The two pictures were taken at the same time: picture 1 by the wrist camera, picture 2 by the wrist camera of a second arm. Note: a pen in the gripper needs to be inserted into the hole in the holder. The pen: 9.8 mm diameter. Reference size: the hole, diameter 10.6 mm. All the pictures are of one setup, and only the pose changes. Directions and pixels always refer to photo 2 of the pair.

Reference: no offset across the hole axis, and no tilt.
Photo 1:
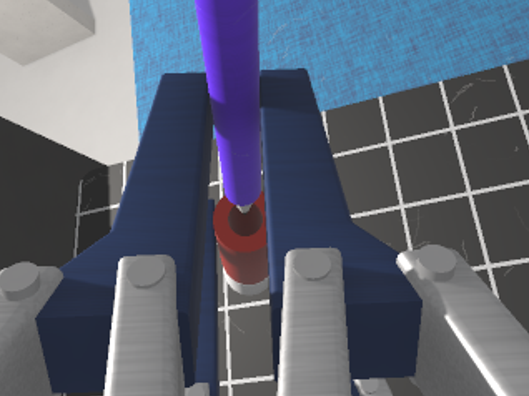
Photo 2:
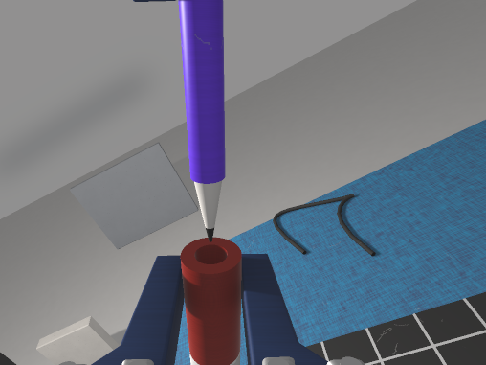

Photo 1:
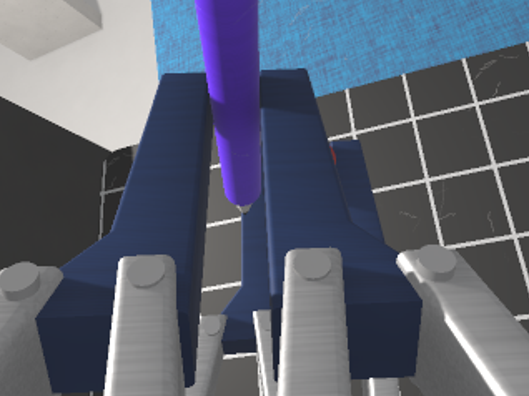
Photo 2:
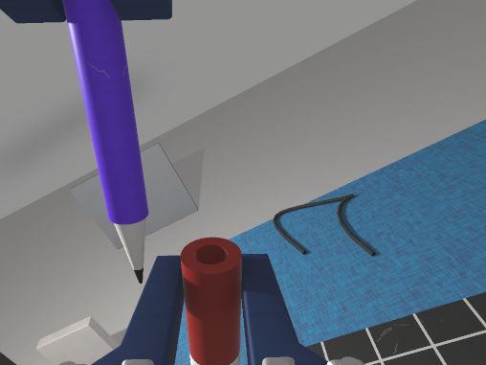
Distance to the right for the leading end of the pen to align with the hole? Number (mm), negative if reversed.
21.6

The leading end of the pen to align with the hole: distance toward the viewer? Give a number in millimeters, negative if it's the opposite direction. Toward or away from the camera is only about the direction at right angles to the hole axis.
-12.4
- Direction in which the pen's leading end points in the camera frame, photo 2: [0.02, 0.85, 0.53]
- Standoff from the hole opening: 2.2 mm
